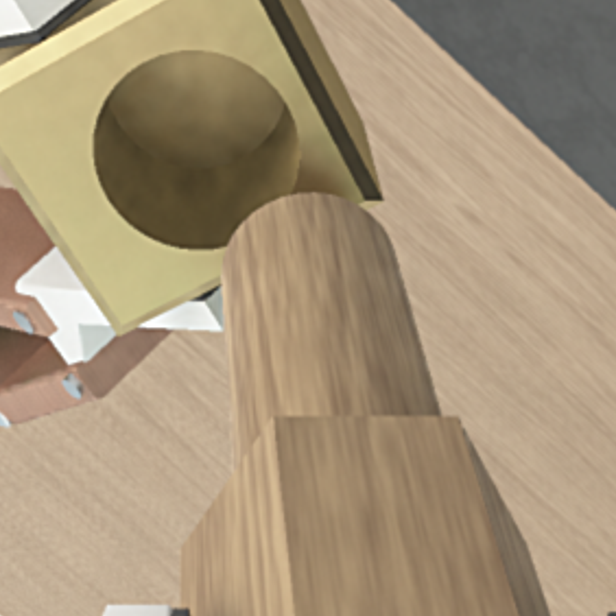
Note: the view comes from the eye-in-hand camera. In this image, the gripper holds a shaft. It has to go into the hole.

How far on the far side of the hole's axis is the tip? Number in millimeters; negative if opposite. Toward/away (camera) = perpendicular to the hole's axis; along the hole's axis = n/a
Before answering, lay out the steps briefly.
Tip at (308, 270), hole at (197, 154)
Gap along the axis ≈ 7.4 mm
Pushed straight in, it lands at (305, 247)
Its miss has a component of 100.4 px further from the camera
Scale that way ≈ 7.04 px/mm
Offset = 100.4 / 7.04 = 14.3 mm
Answer: 14.3
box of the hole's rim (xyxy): [93, 50, 299, 249]
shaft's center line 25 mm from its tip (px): (324, 360)
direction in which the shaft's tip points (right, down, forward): [-0.10, -0.60, 0.80]
